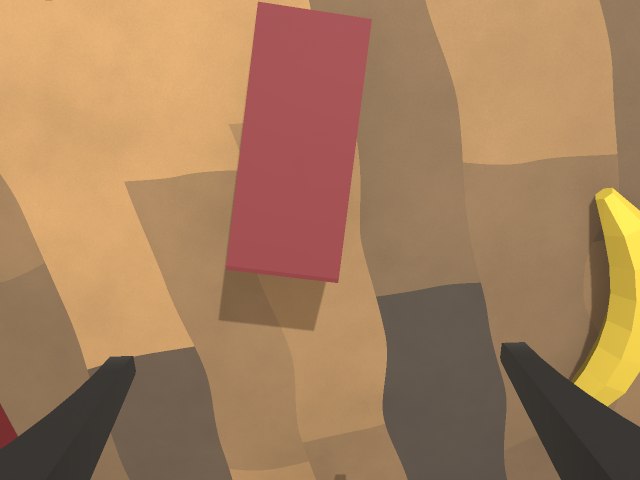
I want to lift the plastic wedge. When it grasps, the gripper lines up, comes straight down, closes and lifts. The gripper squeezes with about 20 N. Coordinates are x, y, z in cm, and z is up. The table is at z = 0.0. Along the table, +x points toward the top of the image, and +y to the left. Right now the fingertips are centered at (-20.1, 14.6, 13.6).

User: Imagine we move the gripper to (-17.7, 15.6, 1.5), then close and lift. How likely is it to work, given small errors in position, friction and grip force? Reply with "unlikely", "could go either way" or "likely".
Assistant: likely

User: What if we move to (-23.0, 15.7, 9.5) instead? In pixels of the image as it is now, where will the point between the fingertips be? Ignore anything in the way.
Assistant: (283, 362)

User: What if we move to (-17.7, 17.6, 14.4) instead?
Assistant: (190, 289)

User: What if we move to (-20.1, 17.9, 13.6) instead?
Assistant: (192, 359)

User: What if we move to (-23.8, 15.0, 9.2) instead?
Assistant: (306, 375)
